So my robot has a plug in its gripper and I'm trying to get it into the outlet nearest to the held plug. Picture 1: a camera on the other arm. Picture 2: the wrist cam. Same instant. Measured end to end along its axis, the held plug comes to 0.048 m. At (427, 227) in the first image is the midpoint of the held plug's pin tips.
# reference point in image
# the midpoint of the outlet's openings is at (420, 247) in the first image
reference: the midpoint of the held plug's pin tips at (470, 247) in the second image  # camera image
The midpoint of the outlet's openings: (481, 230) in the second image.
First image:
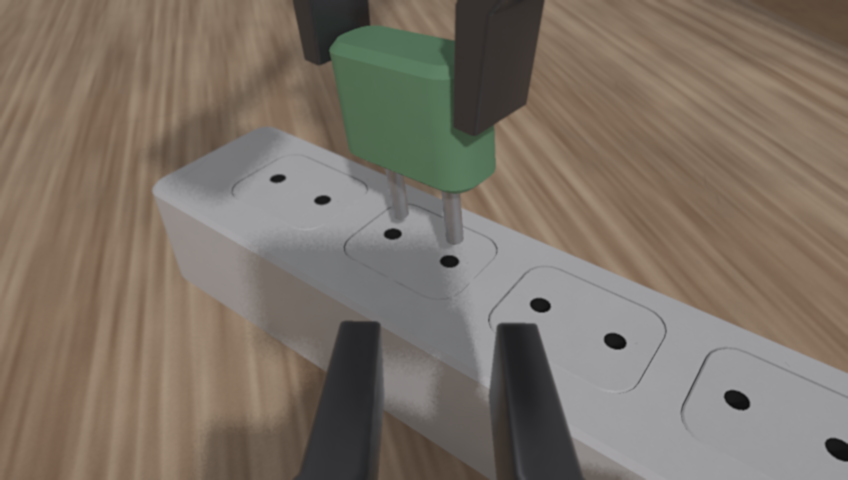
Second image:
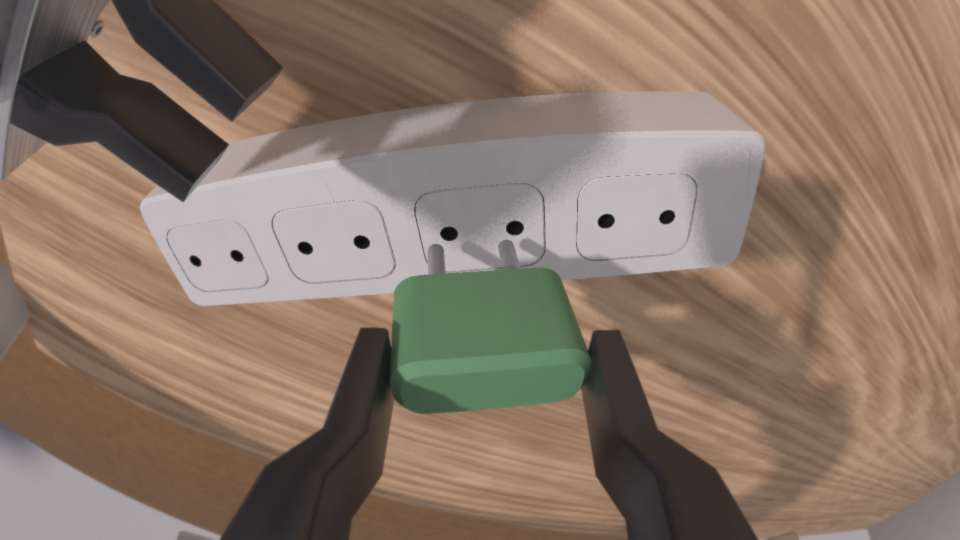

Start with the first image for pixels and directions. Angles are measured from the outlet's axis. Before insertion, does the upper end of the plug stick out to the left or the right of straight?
left

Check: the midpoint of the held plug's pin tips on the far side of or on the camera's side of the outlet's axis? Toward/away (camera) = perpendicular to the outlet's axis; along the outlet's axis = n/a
Camera's side

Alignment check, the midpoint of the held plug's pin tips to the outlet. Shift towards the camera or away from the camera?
Away

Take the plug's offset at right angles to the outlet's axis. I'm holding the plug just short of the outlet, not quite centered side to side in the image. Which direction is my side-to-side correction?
Leftward.

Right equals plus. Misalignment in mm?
1.7 mm

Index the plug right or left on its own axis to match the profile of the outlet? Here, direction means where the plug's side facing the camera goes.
Right

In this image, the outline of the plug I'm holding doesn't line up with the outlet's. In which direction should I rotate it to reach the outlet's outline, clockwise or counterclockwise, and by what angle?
Counterclockwise, 7°.

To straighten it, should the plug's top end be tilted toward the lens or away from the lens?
Toward the lens, 4 degrees.

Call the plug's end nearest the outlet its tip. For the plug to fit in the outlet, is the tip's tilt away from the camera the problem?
No

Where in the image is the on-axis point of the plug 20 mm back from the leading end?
(418, 159)

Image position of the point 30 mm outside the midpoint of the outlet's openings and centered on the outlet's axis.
(419, 150)

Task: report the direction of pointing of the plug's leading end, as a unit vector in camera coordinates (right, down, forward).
[0.10, 0.80, 0.59]

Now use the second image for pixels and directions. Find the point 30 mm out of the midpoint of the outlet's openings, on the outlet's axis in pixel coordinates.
(481, 304)

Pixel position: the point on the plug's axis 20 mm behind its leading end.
(478, 296)

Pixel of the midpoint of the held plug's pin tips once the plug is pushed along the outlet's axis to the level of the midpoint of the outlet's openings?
(471, 229)

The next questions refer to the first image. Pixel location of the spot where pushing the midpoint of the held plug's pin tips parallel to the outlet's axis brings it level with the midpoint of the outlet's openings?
(427, 253)
